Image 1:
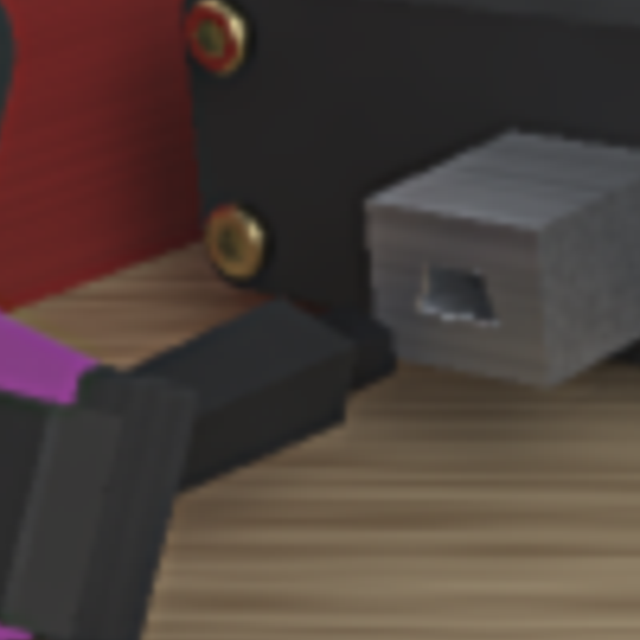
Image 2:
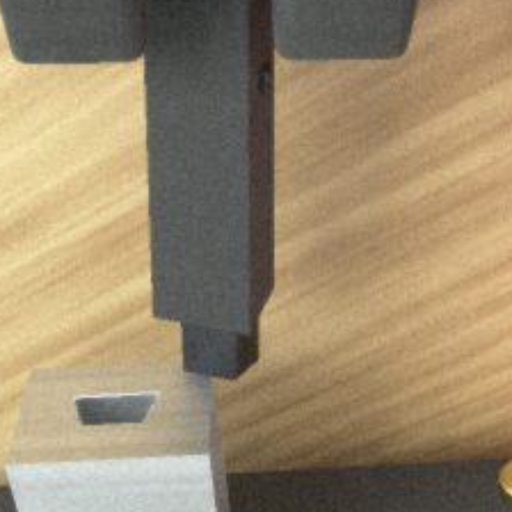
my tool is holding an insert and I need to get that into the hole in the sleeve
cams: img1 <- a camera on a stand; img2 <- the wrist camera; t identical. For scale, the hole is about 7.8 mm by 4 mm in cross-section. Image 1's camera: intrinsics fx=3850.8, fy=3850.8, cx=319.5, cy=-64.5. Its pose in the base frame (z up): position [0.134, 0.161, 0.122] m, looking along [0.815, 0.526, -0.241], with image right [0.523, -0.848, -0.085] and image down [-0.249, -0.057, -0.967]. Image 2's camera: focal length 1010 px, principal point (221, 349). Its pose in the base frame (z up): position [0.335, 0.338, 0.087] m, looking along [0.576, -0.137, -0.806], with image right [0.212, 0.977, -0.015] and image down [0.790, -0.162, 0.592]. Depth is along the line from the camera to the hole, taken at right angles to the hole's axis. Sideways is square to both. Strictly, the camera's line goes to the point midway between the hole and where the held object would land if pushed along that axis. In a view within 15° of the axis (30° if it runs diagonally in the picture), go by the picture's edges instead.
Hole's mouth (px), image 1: (455, 293)
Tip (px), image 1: (369, 334)
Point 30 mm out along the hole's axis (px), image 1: (219, 415)
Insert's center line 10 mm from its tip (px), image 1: (286, 371)
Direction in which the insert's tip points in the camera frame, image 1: [0.68, -0.23, 0.69]
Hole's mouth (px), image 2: (114, 408)
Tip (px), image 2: (215, 365)
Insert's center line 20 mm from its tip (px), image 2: (212, 169)
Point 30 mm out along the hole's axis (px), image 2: (52, 91)
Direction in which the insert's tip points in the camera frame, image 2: [0.01, 0.81, 0.59]
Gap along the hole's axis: 0.5 mm
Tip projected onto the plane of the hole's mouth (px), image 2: (216, 370)
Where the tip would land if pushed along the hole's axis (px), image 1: (373, 332)
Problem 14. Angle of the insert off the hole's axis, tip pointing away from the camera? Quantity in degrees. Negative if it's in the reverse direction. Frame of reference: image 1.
-4
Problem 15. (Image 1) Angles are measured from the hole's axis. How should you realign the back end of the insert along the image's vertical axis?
Tilt it down
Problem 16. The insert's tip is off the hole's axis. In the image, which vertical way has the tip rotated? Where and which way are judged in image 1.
Down
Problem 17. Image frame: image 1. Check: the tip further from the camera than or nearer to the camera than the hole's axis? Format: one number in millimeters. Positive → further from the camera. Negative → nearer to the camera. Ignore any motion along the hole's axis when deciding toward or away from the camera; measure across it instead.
10.3
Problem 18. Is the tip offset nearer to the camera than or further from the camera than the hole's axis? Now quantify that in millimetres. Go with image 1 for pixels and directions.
10.3 mm further
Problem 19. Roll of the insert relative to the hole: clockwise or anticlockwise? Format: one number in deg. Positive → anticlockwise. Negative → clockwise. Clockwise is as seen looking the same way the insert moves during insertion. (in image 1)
-17
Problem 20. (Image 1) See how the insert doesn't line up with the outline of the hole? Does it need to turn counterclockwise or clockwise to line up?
counterclockwise
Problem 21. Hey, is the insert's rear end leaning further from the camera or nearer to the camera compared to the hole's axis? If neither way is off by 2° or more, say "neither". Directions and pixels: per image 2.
neither
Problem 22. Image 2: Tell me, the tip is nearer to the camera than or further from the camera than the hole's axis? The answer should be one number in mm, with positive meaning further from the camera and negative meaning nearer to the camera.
3.4
